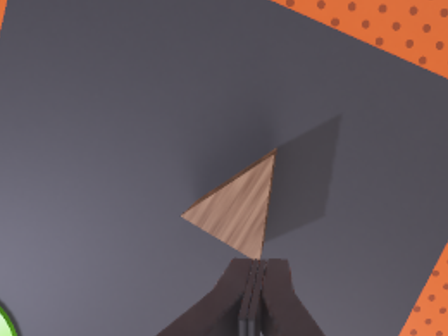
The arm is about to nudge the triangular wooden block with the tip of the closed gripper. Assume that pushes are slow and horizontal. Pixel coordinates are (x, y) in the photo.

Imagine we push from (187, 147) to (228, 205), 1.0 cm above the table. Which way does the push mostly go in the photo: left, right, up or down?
down

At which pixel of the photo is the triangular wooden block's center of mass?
(241, 204)

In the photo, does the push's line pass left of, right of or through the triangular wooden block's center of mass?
Left of it

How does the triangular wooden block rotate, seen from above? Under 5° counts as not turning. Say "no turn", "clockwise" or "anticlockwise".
anticlockwise
